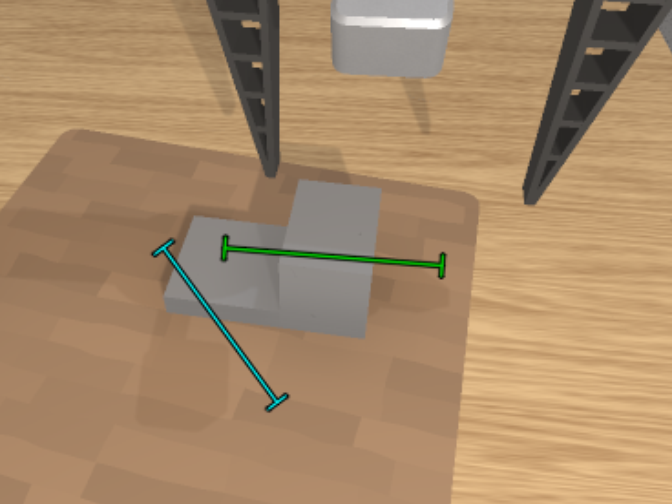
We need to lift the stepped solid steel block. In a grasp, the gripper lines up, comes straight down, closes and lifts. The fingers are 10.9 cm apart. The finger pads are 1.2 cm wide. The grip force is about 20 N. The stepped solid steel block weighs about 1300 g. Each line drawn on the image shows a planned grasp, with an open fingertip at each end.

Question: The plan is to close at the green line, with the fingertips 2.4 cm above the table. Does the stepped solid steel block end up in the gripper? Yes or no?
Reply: Yes
